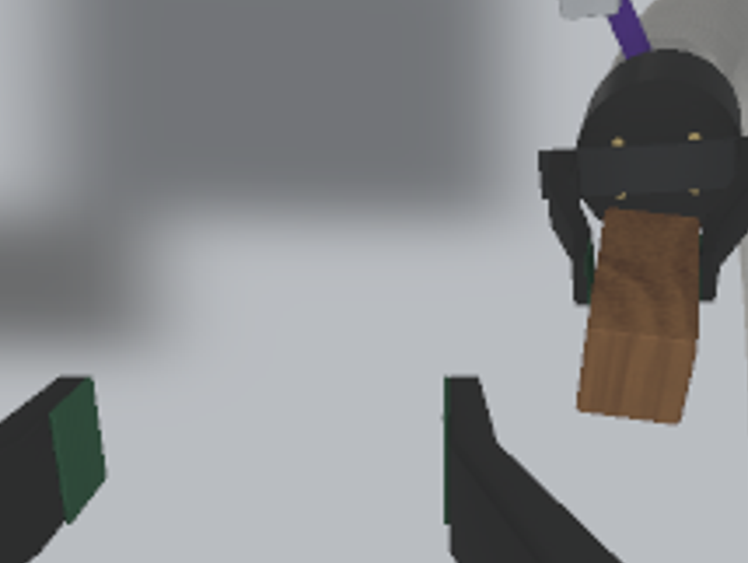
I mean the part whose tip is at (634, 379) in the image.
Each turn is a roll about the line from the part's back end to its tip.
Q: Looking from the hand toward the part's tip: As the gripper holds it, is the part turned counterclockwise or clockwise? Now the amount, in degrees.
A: 11° counterclockwise
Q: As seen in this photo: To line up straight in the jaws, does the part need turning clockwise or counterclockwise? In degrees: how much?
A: 11° counterclockwise
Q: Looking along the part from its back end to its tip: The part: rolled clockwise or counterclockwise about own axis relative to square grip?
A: counterclockwise
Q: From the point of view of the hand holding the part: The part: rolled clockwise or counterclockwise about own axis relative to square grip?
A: counterclockwise
